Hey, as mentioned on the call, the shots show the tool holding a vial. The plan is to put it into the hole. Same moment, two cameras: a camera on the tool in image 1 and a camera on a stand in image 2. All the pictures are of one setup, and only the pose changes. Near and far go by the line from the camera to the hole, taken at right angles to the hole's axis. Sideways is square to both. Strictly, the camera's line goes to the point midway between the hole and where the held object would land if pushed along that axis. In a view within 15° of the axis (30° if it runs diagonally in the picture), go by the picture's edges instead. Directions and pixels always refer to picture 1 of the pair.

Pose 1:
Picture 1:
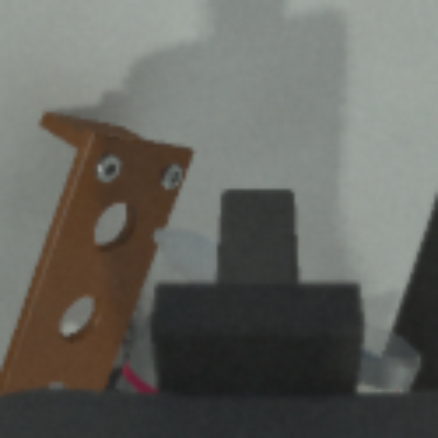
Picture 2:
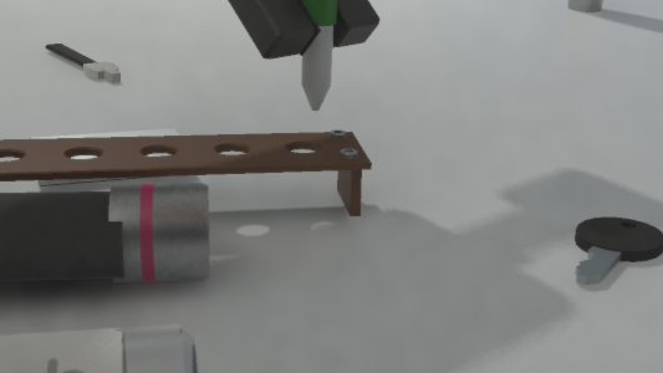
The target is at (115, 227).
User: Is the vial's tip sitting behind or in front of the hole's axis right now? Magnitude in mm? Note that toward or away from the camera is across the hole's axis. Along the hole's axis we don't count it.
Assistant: 2 mm in front
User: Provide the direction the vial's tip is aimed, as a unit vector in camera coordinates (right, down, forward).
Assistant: [-0.76, -0.27, 0.59]

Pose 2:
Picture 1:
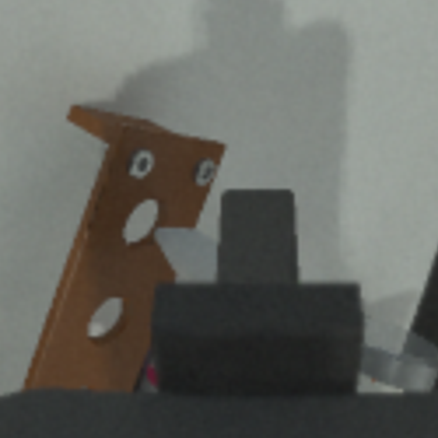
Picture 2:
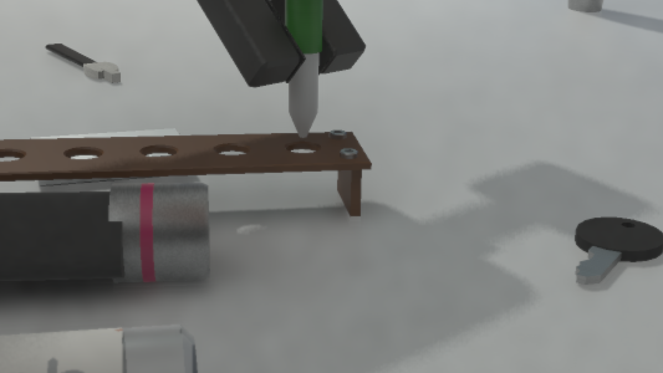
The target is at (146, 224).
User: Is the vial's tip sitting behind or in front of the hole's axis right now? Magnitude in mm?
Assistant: 0 mm
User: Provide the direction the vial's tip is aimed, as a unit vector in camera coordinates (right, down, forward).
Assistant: [-0.75, -0.28, 0.60]

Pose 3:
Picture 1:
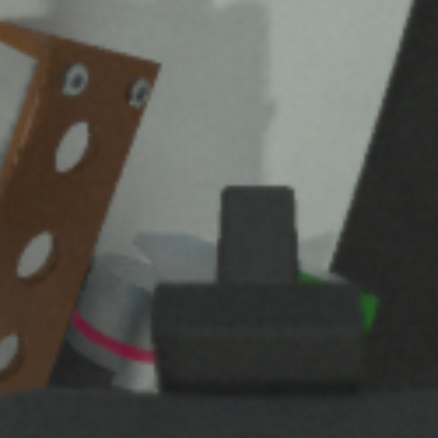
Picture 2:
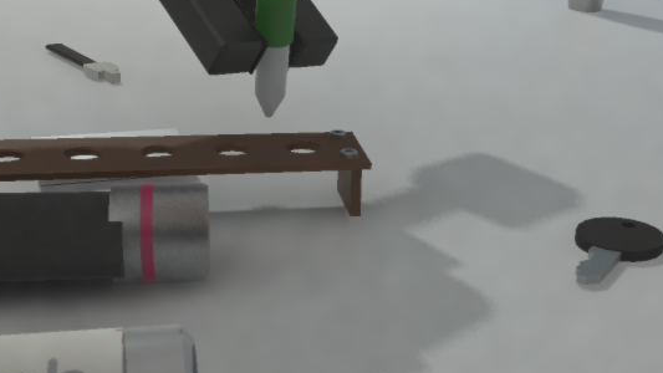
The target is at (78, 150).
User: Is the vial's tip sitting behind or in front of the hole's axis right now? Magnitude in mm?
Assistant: 10 mm behind
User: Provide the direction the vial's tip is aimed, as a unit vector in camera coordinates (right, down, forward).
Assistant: [-0.93, -0.33, 0.15]

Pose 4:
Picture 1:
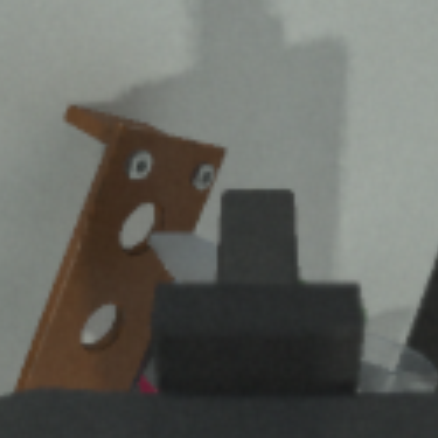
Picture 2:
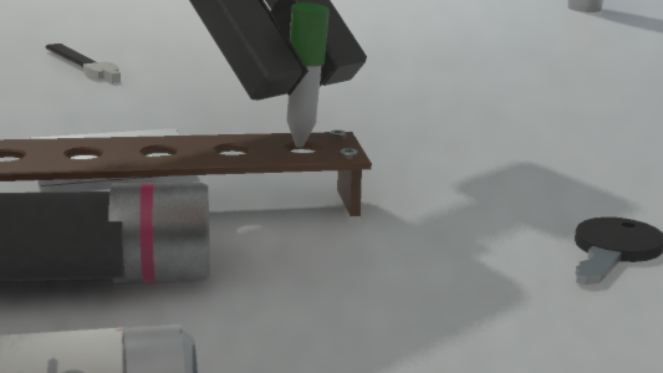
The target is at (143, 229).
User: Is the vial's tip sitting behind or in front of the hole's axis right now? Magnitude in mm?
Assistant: 2 mm behind
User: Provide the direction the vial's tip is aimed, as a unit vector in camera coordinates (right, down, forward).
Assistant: [-0.80, -0.24, 0.54]
